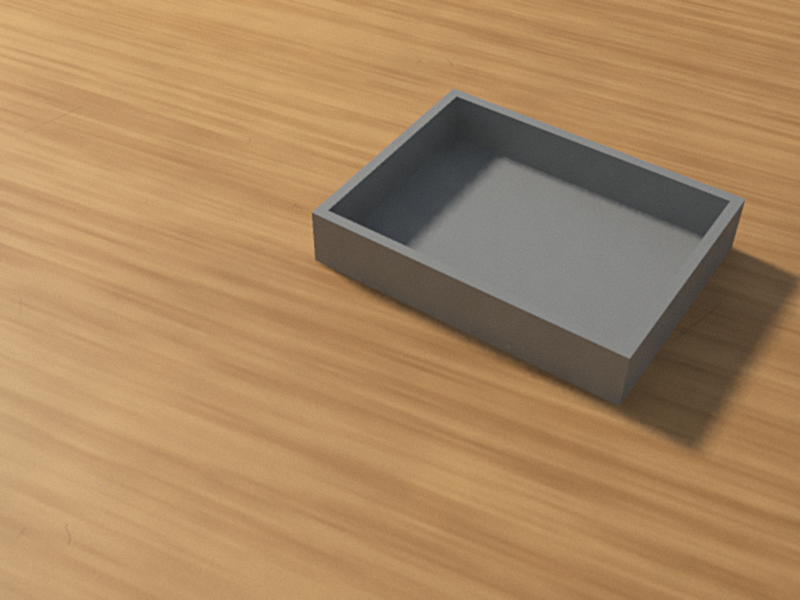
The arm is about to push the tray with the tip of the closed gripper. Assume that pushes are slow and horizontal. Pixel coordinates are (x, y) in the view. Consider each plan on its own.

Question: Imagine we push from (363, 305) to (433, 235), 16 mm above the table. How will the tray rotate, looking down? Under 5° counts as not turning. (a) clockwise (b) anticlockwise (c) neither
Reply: a

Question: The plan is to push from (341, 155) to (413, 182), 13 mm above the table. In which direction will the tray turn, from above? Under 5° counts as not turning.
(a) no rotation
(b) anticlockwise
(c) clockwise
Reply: a

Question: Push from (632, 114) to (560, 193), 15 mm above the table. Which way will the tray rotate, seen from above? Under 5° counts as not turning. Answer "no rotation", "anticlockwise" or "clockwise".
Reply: no rotation

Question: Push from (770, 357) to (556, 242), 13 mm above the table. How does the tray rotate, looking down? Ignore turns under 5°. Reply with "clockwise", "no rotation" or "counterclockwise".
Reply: no rotation

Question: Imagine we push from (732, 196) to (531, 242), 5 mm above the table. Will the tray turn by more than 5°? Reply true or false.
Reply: true

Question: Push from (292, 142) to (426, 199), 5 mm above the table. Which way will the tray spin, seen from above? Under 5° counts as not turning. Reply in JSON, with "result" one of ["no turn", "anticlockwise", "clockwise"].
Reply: {"result": "no turn"}

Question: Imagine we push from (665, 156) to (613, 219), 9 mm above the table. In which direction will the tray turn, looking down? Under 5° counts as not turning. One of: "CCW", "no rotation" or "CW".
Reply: CW

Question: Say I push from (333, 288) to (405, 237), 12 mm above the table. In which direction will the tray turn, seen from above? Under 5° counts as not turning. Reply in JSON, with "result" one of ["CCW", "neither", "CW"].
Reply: {"result": "CW"}

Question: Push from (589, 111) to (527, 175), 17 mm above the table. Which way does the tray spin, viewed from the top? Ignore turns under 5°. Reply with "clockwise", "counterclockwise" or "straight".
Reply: counterclockwise

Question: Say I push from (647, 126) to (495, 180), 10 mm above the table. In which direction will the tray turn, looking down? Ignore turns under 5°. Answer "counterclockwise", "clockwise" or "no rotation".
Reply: counterclockwise

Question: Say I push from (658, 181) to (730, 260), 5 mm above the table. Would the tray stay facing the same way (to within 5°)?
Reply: No

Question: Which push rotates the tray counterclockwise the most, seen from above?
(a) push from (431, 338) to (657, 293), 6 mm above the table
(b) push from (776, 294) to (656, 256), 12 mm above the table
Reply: (a)
